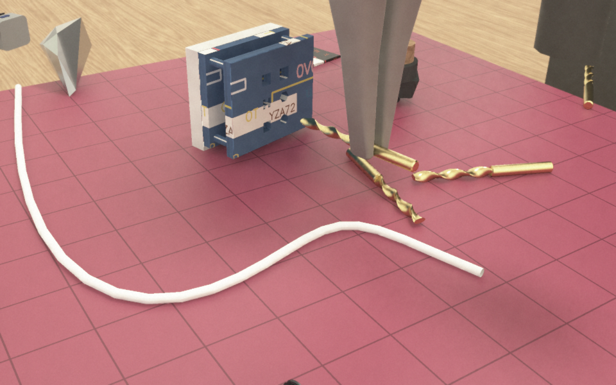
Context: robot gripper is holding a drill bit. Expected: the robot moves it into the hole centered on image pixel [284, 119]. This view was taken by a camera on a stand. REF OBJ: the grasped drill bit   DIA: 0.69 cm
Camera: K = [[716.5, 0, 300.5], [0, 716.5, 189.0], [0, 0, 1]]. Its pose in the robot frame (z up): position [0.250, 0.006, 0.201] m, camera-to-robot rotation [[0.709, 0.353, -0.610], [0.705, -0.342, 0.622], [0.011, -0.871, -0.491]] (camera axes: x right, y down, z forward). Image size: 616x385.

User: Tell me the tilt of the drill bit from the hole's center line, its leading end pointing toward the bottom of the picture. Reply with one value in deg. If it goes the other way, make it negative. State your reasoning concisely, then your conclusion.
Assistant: Leading end at (304, 120)
50 mm back along its center line: (365, 145)
If it were straight, that would be at (368, 145)
The difference has a component of 2.0 px toward the bottom of the picture
At about 1.76 px/mm, that's 2.0 / 1.76 = 1.1 mm
Its rear end leans asin(1.1 / 50) = 1° that way, so its leading end points toward the top of the picture
Final answer: -1
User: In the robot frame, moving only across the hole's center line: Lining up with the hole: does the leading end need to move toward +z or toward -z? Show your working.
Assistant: Move toward the bottom of the picture ≈ 3.8 mm, along [0.02, -0.52, -0.86]
Move further from the camera ≈ 5.7 mm, along [-0.03, 0.86, -0.52]
z: 3.8 × -0.86 + 5.7 × -0.52 = -6.2 mm
Final answer: -z
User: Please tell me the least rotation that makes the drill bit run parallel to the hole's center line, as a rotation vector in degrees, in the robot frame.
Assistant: [0, 1, 4]
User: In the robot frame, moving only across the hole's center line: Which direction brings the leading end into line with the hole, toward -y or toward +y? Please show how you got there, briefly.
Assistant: Move toward the bottom of the picture ≈ 3.8 mm, along [0.02, -0.52, -0.86]
Move further from the camera ≈ 5.7 mm, along [-0.03, 0.86, -0.52]
y: 3.8 × -0.52 + 5.7 × 0.86 = 2.9 mm
Final answer: +y
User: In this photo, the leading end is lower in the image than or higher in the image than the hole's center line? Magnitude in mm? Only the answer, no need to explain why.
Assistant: Higher, 3.8 mm
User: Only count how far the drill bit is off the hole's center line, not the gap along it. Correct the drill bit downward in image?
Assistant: Yes
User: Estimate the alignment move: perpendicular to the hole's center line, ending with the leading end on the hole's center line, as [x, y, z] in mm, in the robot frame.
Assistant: [-0.1, 2.9, -6.2]
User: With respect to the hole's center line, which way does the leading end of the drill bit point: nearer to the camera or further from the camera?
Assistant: Further
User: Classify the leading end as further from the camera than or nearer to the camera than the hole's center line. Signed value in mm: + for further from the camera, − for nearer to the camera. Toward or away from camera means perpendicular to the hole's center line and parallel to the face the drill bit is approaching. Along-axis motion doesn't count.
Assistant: -5.7
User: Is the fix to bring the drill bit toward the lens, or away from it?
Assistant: Away from the lens, 5.7 mm.
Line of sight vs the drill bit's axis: 49°
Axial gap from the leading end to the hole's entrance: 19.6 mm
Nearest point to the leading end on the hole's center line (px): (307, 128)
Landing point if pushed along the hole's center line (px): (281, 111)
